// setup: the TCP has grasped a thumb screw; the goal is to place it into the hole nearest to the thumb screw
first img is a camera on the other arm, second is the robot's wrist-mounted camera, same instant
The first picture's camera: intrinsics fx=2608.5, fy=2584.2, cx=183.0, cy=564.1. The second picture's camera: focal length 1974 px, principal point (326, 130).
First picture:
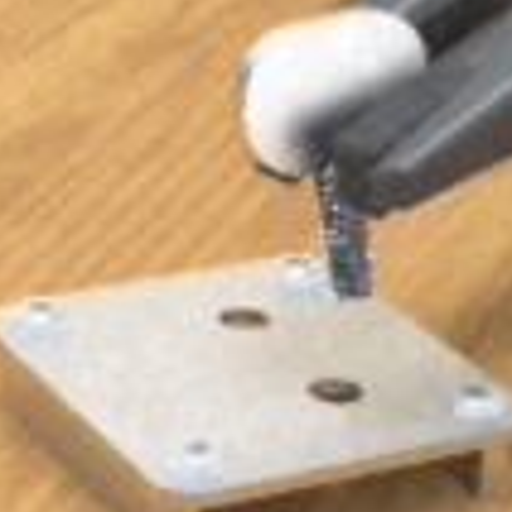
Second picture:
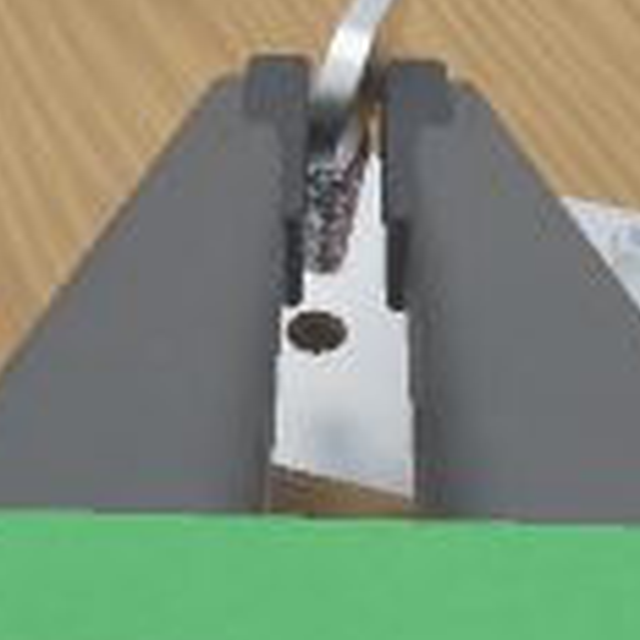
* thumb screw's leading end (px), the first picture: (350, 294)
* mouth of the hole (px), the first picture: (335, 391)
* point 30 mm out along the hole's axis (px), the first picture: (356, 113)
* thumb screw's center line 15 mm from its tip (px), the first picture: (336, 152)
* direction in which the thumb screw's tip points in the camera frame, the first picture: [0.12, 0.89, 0.45]
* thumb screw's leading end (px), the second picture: (318, 259)
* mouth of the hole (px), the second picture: (316, 331)
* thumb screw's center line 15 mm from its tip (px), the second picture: (347, 127)
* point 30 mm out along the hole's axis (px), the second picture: (322, 83)
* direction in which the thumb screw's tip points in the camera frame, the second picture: [-0.17, 0.80, 0.57]
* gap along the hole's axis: 10.5 mm
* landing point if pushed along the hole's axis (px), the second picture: (316, 340)
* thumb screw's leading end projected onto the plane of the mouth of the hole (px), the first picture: (343, 387)

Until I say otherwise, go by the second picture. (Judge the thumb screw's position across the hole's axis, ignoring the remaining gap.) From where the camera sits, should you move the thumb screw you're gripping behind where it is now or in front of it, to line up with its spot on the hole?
Behind

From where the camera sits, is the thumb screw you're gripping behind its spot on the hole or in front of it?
In front

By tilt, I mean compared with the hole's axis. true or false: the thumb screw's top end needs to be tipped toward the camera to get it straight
true
